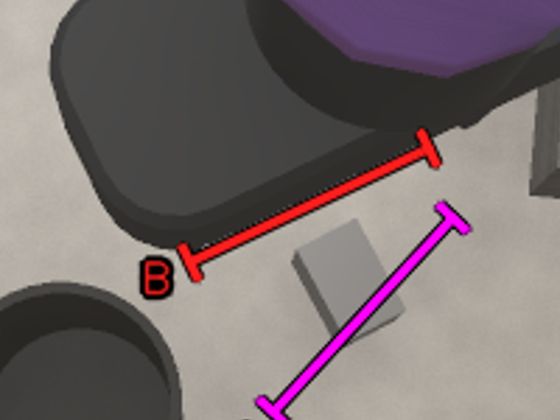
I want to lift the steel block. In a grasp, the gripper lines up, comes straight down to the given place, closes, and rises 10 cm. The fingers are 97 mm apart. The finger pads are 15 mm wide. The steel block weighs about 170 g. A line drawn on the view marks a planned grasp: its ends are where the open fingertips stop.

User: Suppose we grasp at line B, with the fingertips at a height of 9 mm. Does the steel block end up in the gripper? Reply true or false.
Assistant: false
